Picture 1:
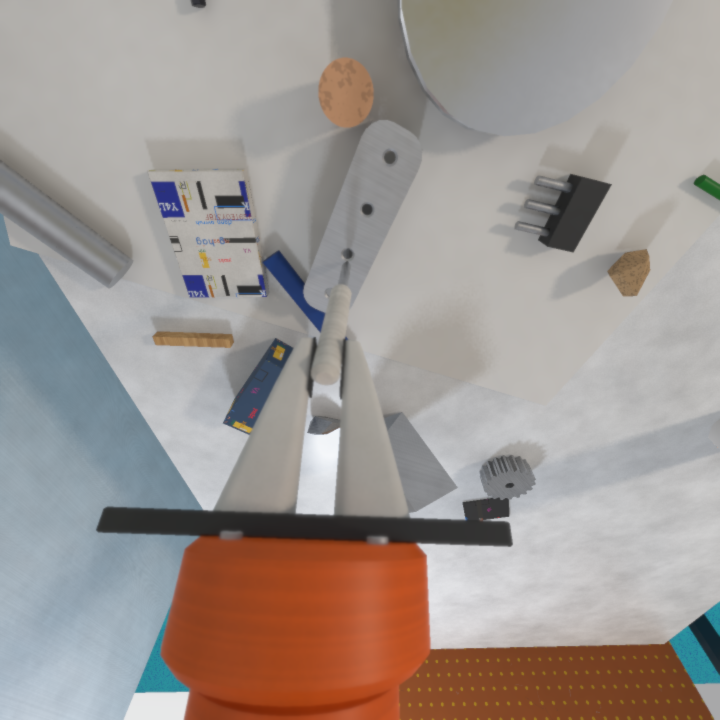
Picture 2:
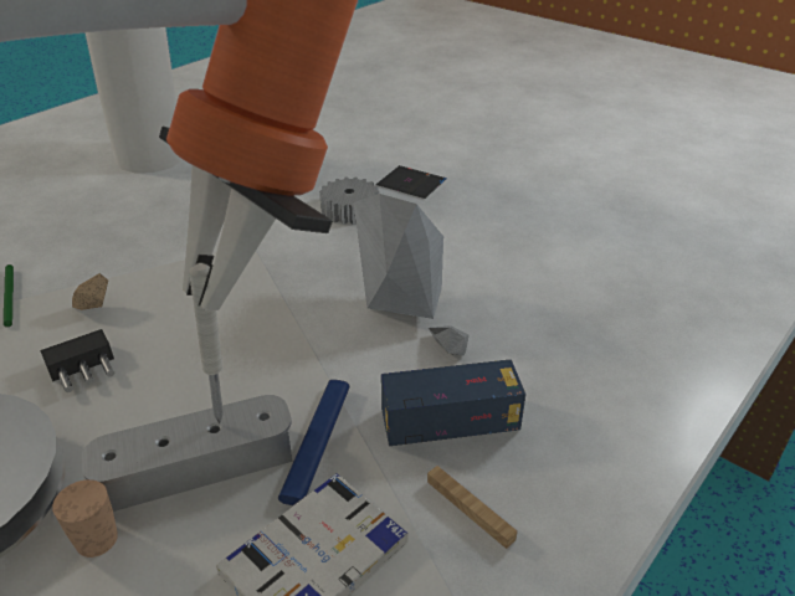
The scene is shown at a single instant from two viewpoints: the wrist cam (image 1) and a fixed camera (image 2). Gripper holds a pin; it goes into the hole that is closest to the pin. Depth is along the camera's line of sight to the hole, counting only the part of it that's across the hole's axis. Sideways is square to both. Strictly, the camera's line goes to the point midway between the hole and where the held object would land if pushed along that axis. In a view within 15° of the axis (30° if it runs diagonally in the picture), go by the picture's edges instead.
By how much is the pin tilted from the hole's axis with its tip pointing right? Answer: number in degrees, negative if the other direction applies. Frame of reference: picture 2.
-3.5
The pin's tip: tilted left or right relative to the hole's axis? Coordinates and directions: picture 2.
left
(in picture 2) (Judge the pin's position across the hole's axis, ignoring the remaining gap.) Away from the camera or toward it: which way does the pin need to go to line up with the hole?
toward
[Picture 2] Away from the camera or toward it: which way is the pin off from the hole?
away
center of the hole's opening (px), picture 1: (347, 254)
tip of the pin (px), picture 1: (347, 261)
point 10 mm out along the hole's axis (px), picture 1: (346, 260)
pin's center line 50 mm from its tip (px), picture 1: (338, 306)
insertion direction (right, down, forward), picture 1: [0.00, -0.57, 0.82]
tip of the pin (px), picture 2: (219, 423)
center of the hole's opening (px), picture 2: (214, 428)
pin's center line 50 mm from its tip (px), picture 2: (210, 349)
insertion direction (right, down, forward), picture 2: [0.00, 0.80, 0.61]
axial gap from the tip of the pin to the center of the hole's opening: 1.1 mm
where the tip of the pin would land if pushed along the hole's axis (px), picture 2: (220, 424)
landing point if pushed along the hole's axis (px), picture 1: (347, 260)
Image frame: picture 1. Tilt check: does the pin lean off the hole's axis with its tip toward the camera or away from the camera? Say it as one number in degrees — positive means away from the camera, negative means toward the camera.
-3.3
